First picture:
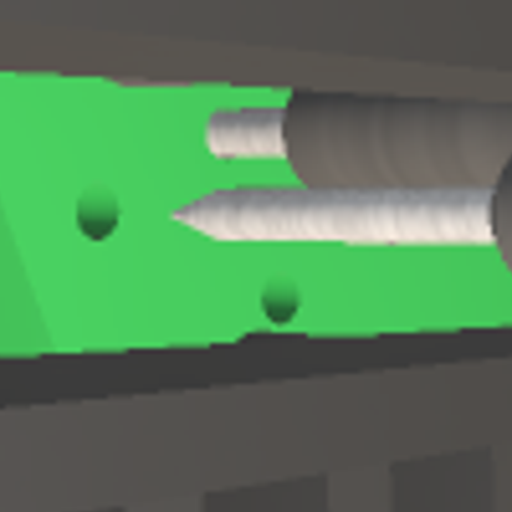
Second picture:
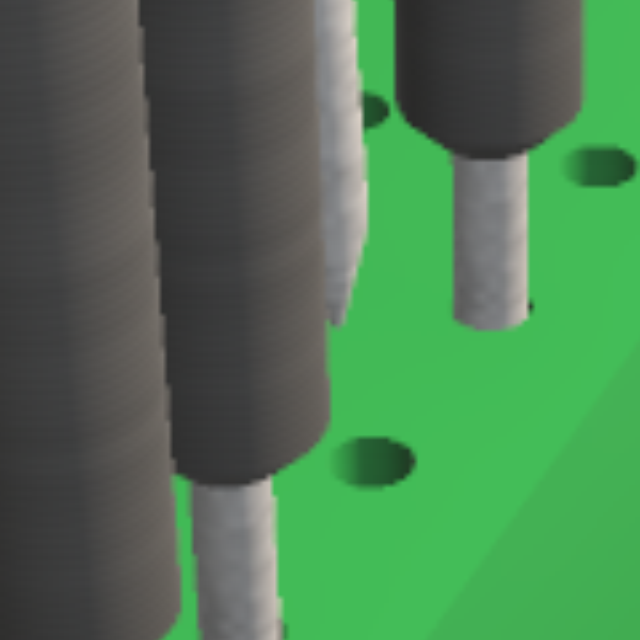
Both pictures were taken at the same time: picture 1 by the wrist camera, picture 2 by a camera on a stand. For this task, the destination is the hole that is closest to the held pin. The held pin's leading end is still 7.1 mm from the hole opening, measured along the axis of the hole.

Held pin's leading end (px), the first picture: (174, 214)
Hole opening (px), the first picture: (97, 211)
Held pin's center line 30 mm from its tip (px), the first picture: (448, 214)
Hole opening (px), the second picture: (371, 462)
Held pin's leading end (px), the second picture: (337, 324)
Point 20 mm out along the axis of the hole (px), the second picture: (361, 123)
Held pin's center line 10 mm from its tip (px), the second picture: (323, 150)
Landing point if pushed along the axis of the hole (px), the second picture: (342, 439)
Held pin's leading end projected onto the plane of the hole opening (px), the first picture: (121, 213)

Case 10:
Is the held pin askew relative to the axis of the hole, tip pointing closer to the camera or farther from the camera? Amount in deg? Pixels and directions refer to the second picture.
Closer, 2°

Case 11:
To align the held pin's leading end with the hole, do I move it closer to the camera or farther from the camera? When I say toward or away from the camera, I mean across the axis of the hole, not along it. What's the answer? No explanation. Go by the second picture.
Closer

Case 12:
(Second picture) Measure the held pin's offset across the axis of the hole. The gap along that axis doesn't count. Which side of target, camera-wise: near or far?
Far.

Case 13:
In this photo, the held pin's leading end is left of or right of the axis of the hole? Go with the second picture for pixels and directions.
Left

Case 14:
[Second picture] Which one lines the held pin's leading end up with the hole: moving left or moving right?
Right

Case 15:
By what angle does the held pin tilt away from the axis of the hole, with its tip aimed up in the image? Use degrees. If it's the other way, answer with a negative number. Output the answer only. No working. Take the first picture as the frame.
-1
